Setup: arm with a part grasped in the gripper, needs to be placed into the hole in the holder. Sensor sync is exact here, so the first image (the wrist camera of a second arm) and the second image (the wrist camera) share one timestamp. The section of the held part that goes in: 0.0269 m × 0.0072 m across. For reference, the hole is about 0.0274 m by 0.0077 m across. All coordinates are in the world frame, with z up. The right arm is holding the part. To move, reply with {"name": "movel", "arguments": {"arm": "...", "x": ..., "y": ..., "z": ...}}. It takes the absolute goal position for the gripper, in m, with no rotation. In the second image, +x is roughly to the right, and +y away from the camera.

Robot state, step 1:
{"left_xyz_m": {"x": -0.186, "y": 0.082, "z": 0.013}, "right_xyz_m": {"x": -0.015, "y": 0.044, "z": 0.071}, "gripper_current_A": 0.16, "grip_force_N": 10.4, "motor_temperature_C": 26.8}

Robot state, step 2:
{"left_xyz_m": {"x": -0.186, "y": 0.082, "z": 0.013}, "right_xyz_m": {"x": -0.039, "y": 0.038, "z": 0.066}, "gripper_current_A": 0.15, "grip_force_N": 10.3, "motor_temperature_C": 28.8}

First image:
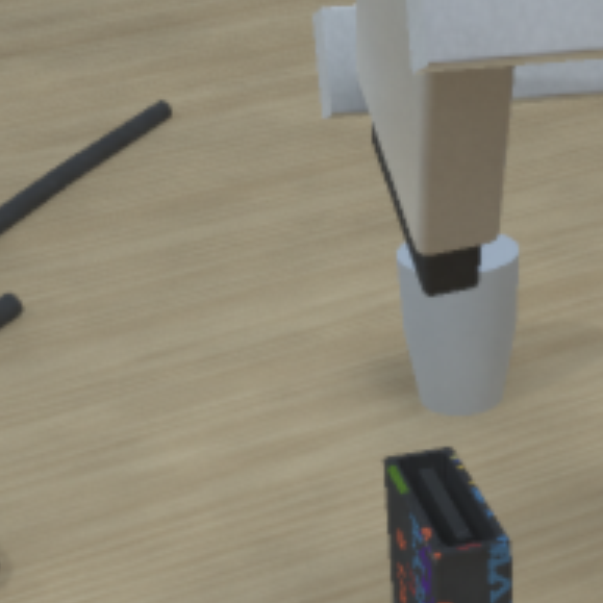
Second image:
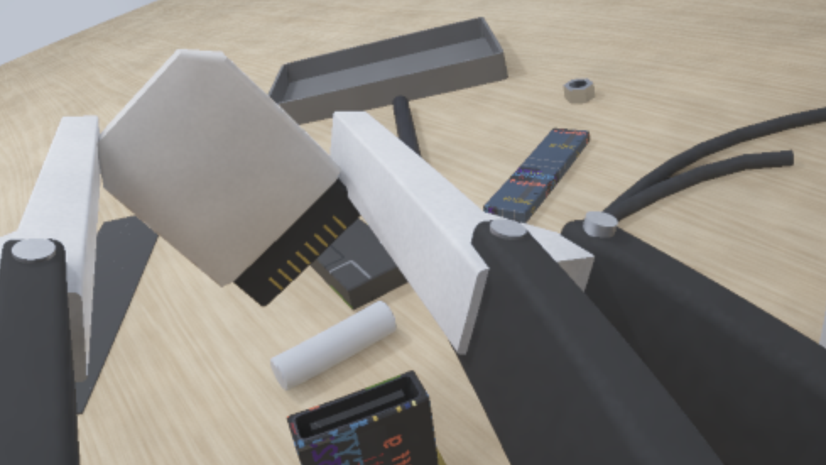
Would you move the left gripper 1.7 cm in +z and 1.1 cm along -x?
{"name": "movel", "arguments": {"arm": "left", "x": -0.197, "y": 0.082, "z": 0.030}}
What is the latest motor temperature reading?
28.8 C
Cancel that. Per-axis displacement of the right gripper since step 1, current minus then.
{"x": -0.024, "y": -0.006, "z": -0.005}
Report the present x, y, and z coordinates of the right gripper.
{"x": -0.039, "y": 0.038, "z": 0.066}
